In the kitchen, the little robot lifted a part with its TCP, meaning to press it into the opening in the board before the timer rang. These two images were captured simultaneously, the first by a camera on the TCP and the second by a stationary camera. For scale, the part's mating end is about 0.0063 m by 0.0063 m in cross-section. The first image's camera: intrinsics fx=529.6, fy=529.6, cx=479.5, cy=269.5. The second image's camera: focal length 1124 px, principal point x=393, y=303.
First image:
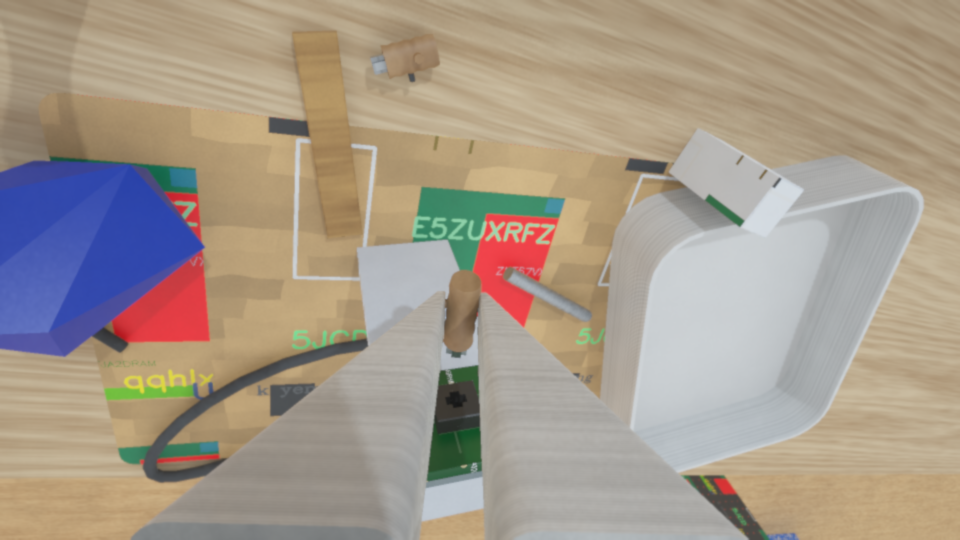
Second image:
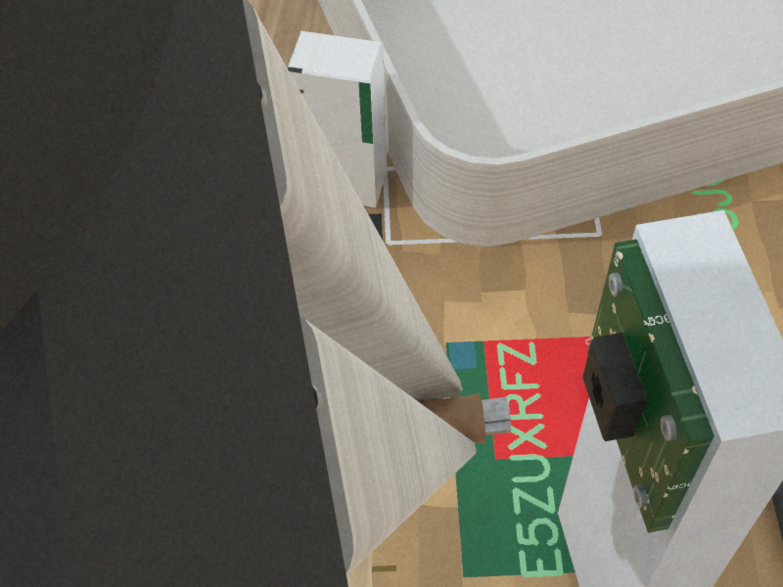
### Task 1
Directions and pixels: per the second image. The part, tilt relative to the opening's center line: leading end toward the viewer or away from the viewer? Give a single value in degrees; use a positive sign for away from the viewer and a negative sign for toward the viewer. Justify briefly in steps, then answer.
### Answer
If it were straight, the part would be seen about 80° from end-on
It's seen about 85° from end-on
Its tail end leans 85 - 80 = 5° away from the viewer, so its leading end points toward the viewer
Answer: -5
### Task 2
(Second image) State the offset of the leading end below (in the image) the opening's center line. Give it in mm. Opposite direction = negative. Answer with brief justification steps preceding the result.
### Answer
Leading end at x=508, y=414, opening at x=597, y=390
Gap along the axis ≈ 16.7 mm
Pushed straight in, it lands at x=593, y=399
Its miss has a component of 8.1 px toward the bottom of the picture
Scale that way ≈ 5.32 px/mm
Offset = 8.1 / 5.32 = 1.5 mm
Answer: 1.5
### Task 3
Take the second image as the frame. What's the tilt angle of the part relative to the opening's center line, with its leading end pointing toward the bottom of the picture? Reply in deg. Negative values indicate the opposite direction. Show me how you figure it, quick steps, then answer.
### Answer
Leading end at x=508, y=414
10 mm back along its center line: x=456, y=421
If it were straight, that would be at x=457, y=424
The difference has a component of 3.3 px toward the top of the picture
At about 5.32 px/mm, that's 3.3 / 5.32 = 0.6 mm
Its tail end leans asin(0.6 / 10) = 3° that way, so its leading end points toward the bottom of the picture
Answer: 3
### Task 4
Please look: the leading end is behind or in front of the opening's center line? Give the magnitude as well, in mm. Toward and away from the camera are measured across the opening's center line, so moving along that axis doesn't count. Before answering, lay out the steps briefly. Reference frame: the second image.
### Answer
The second image: leading end at x=508, y=414, opening at x=597, y=390
The first image: leading end at x=456, y=351, opening at x=456, y=399
Let g be the gap along the axis, d the offset away from the second image's camera, and s the offset downward in the second image
s ≈ 1.5 mm
In the second image it looks 17.1 mm out along the axis: 0.97 g + 0.25 d = 17.1
In the first image it looks 14.1 mm out along the axis: 0.66 g + 0.73 d + 0.15 s = 14.1
Solving: g = 16.6 mm, d = 4.0 mm
Answer: behind, 4.0 mm
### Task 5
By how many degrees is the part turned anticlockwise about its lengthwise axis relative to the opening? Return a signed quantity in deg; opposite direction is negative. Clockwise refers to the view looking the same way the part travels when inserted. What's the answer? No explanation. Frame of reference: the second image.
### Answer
-14
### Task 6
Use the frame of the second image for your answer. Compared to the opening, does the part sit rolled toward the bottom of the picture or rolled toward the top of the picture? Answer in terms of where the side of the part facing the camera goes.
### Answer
down
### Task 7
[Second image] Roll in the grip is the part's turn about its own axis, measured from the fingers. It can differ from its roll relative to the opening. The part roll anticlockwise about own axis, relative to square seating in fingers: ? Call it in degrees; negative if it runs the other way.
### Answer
0
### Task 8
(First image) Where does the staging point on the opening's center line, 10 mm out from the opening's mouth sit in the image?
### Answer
x=457, y=377
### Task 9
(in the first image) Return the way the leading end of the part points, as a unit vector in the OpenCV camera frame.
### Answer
[-0.13, 0.86, 0.50]
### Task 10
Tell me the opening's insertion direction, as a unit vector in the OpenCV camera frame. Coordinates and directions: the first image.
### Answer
[-0.06, 0.82, 0.57]
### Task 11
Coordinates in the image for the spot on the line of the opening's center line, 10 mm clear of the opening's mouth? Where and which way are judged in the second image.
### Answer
x=545, y=399
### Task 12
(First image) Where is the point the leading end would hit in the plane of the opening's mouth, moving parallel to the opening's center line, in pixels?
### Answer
x=454, y=389
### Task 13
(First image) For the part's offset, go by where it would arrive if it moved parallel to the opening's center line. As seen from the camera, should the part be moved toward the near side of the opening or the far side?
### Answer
near
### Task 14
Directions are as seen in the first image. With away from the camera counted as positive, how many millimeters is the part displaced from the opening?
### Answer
4.0 mm
